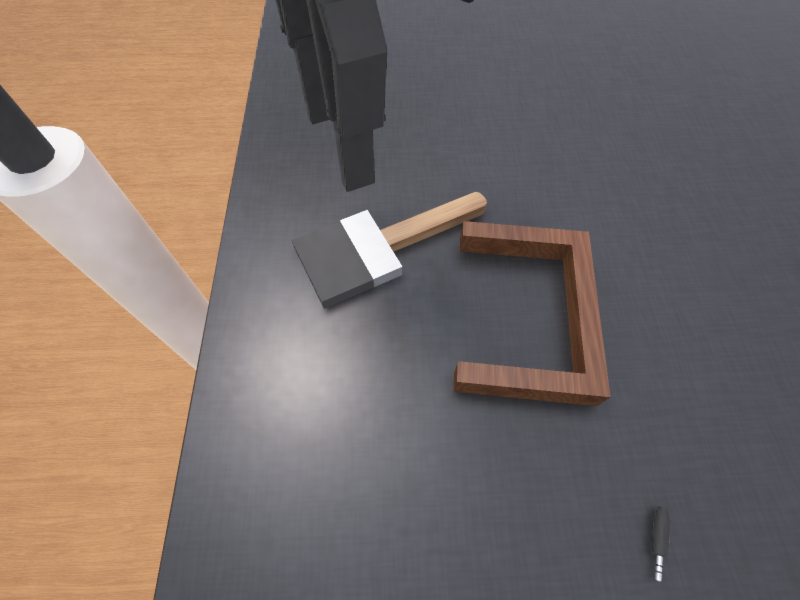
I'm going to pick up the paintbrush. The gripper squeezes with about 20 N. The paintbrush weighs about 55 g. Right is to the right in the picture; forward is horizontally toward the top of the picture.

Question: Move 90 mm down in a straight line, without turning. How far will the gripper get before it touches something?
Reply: About 81 mm
